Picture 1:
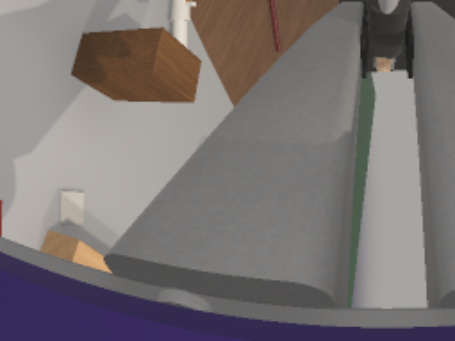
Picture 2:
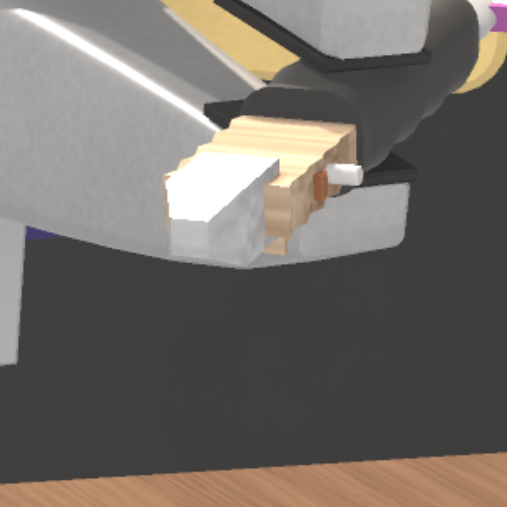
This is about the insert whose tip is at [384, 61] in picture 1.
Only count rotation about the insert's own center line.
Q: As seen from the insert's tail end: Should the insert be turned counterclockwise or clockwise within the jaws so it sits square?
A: counterclockwise
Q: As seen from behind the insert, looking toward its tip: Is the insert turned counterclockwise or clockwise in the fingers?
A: clockwise
